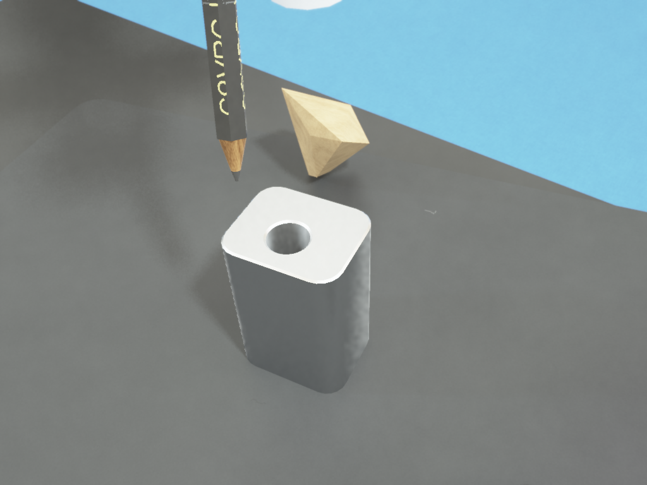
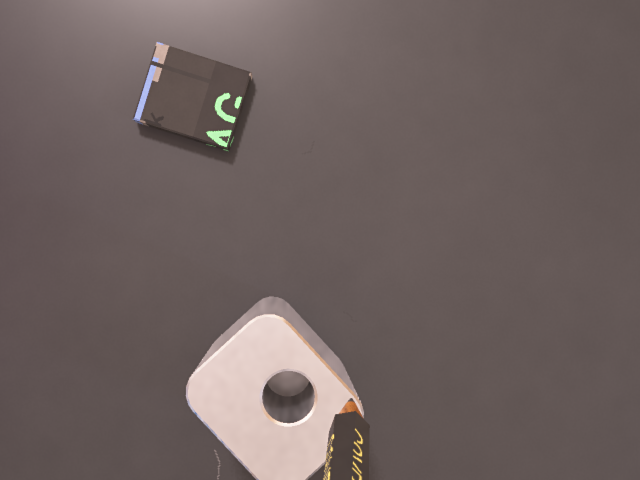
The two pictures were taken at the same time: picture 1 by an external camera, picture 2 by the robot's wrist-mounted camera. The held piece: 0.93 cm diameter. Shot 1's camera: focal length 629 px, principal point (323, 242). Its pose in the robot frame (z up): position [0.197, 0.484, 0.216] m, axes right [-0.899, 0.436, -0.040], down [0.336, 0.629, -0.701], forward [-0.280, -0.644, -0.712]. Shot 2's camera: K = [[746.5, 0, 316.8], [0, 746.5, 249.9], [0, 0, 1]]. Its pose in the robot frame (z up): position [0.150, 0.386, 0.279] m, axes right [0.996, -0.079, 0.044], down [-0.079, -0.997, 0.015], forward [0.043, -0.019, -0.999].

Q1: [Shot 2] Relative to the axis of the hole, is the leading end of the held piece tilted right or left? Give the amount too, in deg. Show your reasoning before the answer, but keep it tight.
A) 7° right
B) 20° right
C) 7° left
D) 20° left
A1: Leading end at (351, 399)
30 mm back along its center line: (346, 471)
If it were straight, that would be at (364, 432)
The difference has a component of 17.8 px left
At about 4.97 px/mm, that's 17.8 / 4.97 = 3.6 mm
Its tail end leans asin(3.6 / 30) = 7° that way, so its leading end points right
=> A

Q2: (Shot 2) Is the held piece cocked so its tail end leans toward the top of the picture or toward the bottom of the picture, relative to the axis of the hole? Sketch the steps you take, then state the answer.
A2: Leading end at (351, 399)
30 mm back along its center line: (346, 471)
If it were straight, that would be at (364, 432)
The difference has a component of 40.6 px toward the bottom of the picture
At about 4.96 px/mm, that's 40.6 / 4.96 = 8.2 mm
Its tail end leans asin(8.2 / 30) = 16° that way, so its leading end points toward the top of the picture
=> down

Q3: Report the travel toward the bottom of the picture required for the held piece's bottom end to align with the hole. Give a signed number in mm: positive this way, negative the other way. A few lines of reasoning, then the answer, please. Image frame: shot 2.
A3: Leading end at (351, 399), hole at (288, 397)
Gap along the axis ≈ 34.8 mm
Pushed straight in, it lands at (340, 373)
Its miss has a component of 23.5 px toward the top of the picture
Scale that way ≈ 3.49 px/mm
Offset = 23.5 / 3.49 = 6.7 mm
=> 6.7
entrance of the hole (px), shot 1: (287, 236)
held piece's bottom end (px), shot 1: (236, 180)
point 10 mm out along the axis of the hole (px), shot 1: (285, 215)
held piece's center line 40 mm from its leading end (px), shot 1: (222, 36)
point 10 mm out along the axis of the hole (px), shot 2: (288, 405)
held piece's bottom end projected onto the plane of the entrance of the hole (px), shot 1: (251, 263)

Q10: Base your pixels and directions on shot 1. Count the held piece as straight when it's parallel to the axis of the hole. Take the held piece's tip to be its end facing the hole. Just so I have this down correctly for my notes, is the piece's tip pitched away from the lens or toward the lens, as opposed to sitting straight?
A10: Toward

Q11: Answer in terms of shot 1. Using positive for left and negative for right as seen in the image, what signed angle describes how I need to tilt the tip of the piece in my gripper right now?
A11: -3°

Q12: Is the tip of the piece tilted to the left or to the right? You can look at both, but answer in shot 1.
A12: The tip is tilted to the left.
